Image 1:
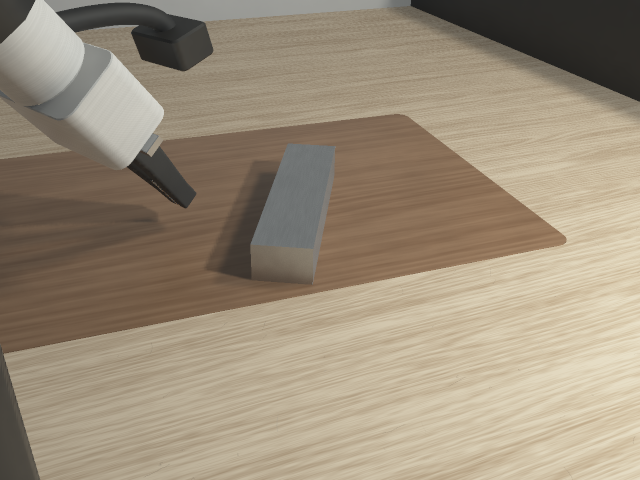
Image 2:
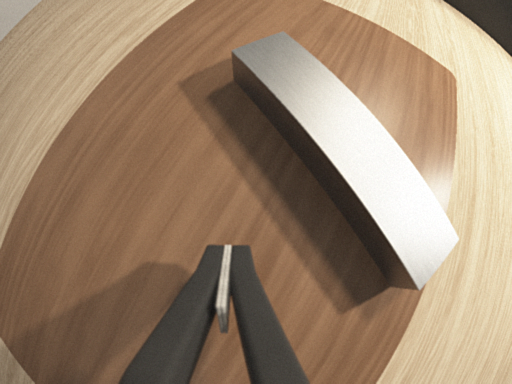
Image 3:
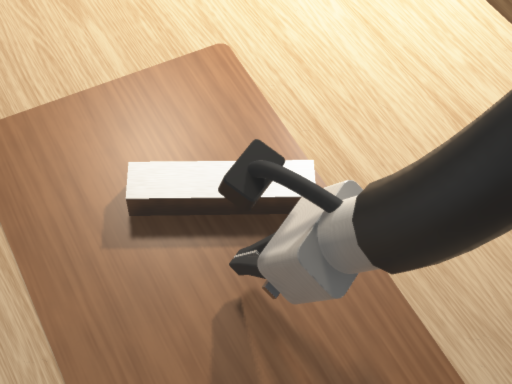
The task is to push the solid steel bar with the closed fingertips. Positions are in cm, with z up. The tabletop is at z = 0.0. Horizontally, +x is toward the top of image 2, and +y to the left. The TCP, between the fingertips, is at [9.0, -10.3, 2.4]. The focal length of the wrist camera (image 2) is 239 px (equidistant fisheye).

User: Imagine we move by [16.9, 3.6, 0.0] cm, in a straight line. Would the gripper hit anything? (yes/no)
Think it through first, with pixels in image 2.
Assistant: Path of the gripper's tip: [228, 258] to [194, 28]
Height above the table: 2.4 cm to 2.4 cm
Nothing is in the way.
Answer: no
